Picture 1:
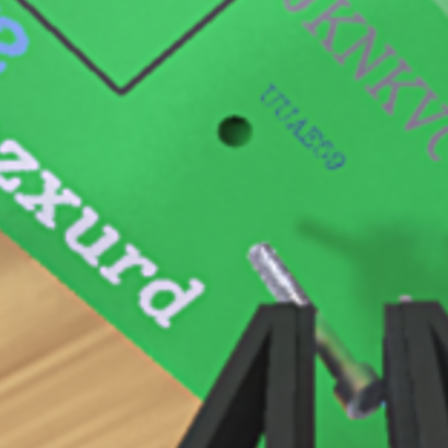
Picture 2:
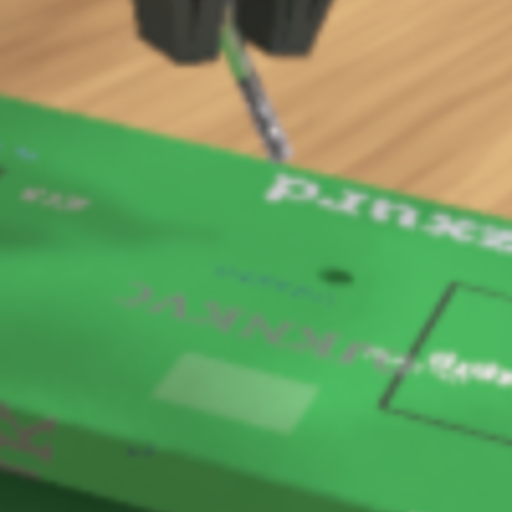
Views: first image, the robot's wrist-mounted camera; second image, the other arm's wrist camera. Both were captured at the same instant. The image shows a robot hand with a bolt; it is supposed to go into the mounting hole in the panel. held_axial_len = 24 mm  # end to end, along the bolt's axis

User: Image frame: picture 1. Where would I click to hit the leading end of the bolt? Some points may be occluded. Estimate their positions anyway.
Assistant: (259, 252)
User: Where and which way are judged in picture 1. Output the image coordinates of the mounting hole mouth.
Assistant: (235, 131)
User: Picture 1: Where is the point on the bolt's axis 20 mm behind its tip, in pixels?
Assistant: (348, 375)
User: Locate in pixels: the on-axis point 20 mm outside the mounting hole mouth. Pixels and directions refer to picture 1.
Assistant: (220, 222)
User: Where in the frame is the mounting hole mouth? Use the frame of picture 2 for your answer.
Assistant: (334, 276)
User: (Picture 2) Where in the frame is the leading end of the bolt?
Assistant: (281, 157)
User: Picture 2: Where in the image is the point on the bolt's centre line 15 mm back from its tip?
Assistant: (235, 53)
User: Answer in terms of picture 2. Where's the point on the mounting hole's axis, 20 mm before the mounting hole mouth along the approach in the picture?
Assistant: (359, 117)
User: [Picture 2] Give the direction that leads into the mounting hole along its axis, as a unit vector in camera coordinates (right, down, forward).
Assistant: [-0.13, 0.98, 0.17]
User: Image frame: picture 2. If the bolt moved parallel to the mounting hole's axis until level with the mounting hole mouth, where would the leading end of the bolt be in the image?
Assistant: (268, 246)
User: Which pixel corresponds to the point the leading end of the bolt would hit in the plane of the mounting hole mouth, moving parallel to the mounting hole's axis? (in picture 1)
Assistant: (264, 199)
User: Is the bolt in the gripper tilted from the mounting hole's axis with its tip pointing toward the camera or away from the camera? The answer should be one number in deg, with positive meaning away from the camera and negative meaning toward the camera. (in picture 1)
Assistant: -4
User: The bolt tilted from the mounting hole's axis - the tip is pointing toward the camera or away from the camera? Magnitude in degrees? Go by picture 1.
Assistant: Toward, 4°
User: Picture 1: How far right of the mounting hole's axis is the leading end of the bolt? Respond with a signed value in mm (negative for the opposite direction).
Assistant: 5
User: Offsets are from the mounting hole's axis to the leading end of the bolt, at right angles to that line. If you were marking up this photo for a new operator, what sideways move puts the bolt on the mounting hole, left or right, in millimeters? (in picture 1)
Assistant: Left, 5 mm
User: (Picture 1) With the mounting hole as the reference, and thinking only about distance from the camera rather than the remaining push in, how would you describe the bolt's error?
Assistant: Further from the camera than the target
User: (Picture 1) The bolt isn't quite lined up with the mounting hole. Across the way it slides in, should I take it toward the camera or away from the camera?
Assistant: toward
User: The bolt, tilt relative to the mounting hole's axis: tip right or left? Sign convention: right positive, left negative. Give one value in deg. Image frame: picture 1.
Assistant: -30
